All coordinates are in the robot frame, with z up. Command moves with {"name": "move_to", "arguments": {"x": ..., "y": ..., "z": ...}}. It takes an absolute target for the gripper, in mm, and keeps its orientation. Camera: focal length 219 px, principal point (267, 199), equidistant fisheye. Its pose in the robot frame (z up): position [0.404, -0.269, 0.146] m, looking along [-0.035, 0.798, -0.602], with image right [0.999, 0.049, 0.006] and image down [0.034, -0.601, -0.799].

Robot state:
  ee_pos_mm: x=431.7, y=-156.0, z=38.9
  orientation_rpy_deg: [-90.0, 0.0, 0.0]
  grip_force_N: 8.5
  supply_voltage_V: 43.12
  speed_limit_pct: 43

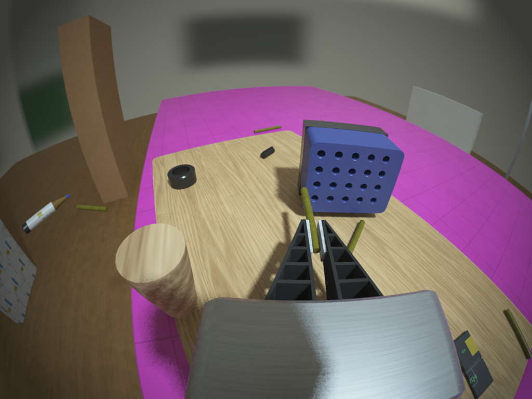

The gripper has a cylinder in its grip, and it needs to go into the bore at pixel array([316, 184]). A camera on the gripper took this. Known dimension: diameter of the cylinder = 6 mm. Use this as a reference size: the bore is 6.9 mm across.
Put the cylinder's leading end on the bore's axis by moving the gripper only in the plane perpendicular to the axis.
{"name": "move_to", "arguments": {"x": 444.2, "y": -156.0, "z": 38.6}}
